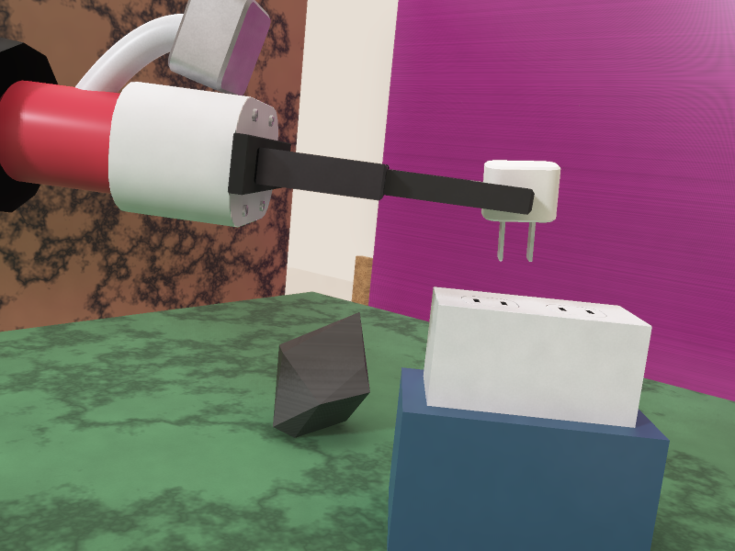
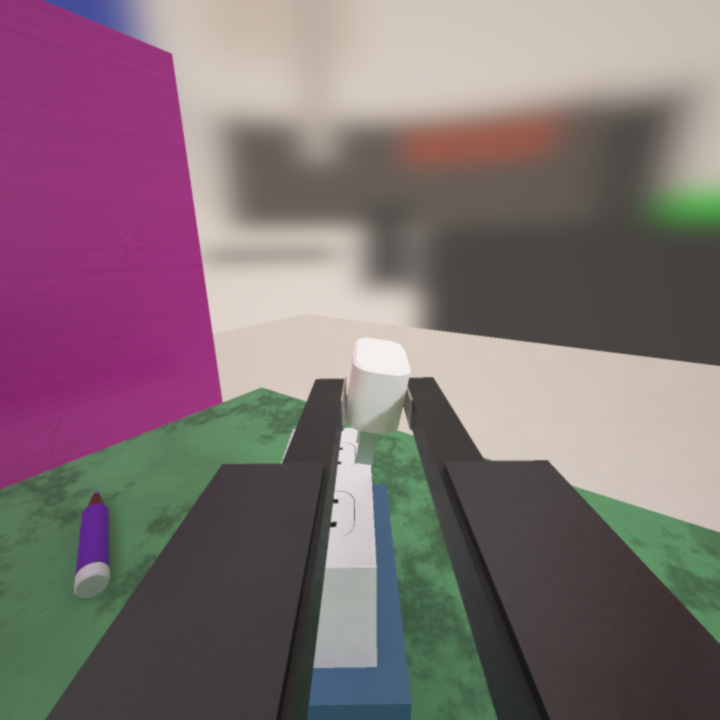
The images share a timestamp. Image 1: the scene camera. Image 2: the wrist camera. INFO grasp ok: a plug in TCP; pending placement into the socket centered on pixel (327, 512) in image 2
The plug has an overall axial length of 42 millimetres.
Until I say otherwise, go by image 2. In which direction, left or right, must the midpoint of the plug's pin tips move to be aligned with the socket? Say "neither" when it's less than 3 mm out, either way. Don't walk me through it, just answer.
Left
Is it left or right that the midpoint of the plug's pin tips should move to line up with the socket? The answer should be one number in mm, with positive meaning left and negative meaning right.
14.6
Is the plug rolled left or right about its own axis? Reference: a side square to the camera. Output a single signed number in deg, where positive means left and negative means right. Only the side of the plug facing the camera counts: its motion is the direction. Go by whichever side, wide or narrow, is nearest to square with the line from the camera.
-6.1
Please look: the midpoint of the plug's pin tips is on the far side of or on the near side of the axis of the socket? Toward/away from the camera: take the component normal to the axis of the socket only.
Far side
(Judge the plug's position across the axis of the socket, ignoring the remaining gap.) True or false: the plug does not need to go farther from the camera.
True
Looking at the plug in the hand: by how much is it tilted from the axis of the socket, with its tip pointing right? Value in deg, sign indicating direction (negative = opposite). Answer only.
-8.8
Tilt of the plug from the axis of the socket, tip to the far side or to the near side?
Far side
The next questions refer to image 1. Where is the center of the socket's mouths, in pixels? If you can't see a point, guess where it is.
[490, 301]
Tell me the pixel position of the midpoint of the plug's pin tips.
[514, 259]
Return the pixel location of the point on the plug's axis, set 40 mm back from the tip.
[521, 168]
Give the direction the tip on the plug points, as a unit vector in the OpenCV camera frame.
[-0.01, 0.95, 0.31]
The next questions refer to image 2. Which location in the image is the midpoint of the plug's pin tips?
[363, 453]
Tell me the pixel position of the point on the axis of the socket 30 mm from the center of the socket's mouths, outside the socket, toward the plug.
[324, 444]
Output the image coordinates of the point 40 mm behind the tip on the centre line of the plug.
[380, 358]
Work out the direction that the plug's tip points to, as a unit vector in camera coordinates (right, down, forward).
[-0.14, 0.92, 0.37]
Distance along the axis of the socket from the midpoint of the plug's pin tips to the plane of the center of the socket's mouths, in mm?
22.5 mm
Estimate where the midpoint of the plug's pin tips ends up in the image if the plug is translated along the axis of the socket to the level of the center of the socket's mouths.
[364, 501]
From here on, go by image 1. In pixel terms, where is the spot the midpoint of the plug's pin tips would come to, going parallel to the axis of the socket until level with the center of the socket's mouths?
[507, 309]
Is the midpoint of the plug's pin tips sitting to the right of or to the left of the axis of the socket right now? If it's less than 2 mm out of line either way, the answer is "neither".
Right
